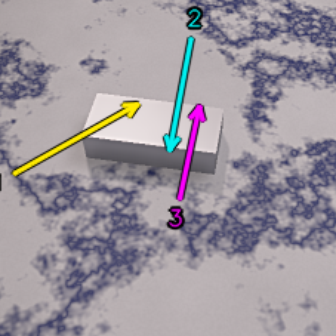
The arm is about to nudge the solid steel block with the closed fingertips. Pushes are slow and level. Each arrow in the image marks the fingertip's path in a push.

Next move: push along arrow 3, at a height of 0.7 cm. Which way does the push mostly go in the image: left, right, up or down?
up

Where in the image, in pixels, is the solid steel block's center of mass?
(155, 133)

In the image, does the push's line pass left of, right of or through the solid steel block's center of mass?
Right of it

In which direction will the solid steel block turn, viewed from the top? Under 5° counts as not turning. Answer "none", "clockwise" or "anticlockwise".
anticlockwise
